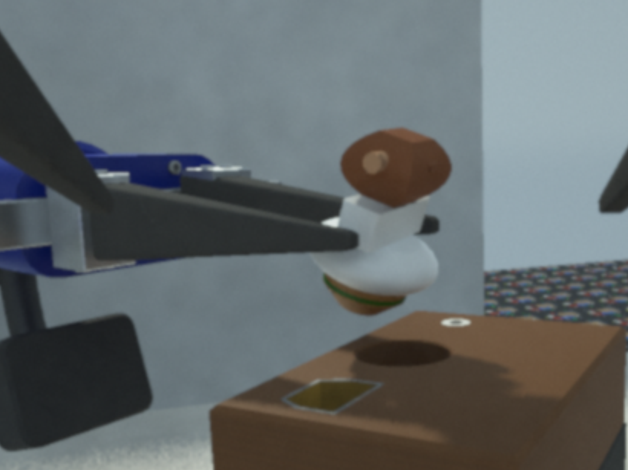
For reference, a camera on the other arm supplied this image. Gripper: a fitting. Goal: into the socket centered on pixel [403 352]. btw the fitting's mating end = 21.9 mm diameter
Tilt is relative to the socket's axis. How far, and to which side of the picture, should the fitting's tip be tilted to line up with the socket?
16.7° to the right
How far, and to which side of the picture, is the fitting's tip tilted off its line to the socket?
16.7° to the left
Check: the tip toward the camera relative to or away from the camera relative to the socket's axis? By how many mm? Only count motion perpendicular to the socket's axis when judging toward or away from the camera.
away, 9.4 mm
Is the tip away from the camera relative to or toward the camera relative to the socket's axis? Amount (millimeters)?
away, 9.4 mm
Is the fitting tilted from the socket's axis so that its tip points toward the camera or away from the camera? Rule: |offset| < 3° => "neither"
away
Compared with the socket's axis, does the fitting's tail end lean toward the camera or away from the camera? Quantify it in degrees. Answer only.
toward, 13.3°
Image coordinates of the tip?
(359, 305)
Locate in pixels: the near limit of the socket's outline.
(405, 366)
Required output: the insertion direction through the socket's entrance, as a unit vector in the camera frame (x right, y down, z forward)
[0.03, 0.99, 0.16]
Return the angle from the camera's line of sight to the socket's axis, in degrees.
74.5°
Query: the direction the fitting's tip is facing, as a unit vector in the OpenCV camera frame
[-0.26, 0.89, 0.37]
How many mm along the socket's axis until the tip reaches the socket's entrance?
10.3 mm
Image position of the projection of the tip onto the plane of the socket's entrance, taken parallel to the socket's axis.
(360, 343)
